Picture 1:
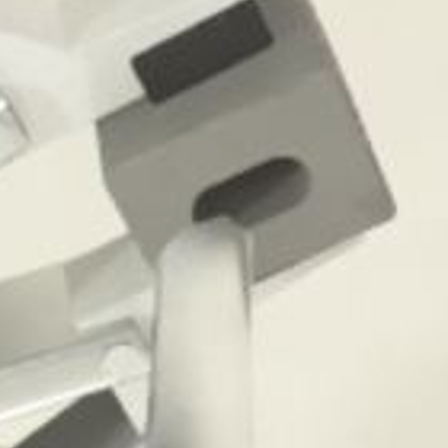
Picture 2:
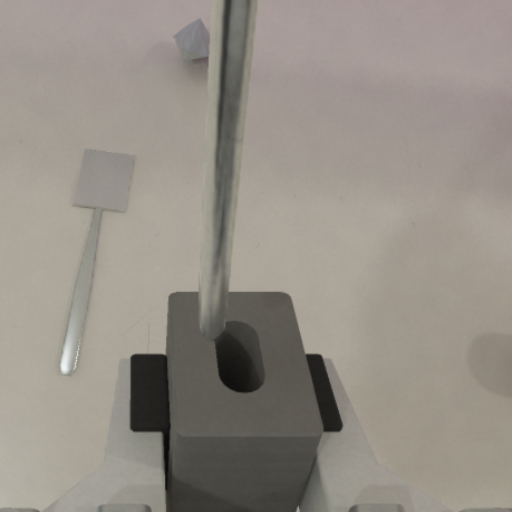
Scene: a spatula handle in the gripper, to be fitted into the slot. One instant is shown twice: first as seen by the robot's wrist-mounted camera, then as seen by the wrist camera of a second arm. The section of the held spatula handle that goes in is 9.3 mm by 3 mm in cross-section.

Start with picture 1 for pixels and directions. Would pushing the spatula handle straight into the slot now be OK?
Not yet. Tilt the spatula handle's tail end 7 degrees right, pivoting on its leading end. Twist it 3 degrees counterclockwise, as seen from its tail end. Shift the spatula handle 5.3 mm right and 4.4 mm away from the camera. Then guide it straight in.
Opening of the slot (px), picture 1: (251,197)
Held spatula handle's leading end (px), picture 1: (203,230)
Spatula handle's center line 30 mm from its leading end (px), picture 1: (199,409)
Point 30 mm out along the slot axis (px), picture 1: (294,357)
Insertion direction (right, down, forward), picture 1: [0.01, -0.57, 0.82]
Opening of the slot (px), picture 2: (238,355)
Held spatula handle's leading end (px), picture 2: (209,322)
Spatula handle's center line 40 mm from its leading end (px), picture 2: (231,31)
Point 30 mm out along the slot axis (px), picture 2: (266,183)
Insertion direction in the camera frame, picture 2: [0.00, 0.76, 0.65]
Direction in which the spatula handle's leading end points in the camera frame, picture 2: [0.04, 0.68, 0.73]
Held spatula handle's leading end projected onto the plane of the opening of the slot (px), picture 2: (203,380)
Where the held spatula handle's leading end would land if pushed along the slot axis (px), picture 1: (191,174)
